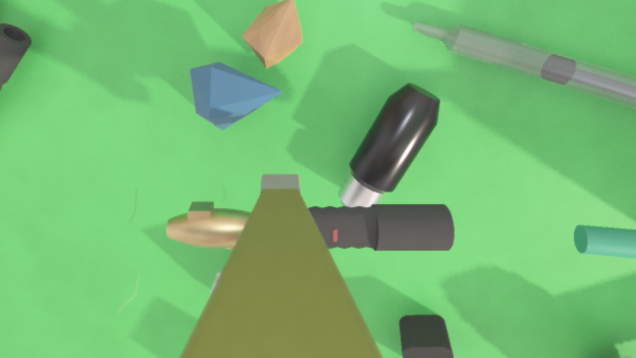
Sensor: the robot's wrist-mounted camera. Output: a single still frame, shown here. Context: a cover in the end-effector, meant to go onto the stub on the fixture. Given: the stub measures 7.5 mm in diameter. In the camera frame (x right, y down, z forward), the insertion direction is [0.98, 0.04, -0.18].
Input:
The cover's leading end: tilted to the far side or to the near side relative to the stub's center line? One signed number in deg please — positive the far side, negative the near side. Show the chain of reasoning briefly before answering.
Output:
If it were straight, the cover would be seen about 79° from end-on
It's seen about 70° from end-on
Its tail end leans 79 - 70 = 9° to the near side, so its leading end points to the far side
Final answer: 9
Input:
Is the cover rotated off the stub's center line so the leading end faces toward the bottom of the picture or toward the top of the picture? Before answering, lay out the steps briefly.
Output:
Leading end at [445, 227]
50 mm back along its center line: [269, 227]
If it were straight, that would be at [273, 211]
The difference has a component of 15.7 px toward the bottom of the picture
At about 3.51 px/mm, that's 15.7 / 3.51 = 4.5 mm
Its tail end leans asin(4.5 / 50) = 5° that way, so its leading end points toward the top of the picture
Final answer: Up
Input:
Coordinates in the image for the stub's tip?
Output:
[580, 239]
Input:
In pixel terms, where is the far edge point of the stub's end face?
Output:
[573, 238]
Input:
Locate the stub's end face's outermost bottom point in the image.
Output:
[581, 253]
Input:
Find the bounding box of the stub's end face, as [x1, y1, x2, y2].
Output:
[573, 224, 587, 253]
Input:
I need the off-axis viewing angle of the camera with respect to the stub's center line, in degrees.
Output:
66 degrees
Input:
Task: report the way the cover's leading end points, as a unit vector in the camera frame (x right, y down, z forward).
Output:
[1.00, 0.00, 0.00]
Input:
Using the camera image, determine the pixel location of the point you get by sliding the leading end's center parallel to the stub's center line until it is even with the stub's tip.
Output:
[580, 238]
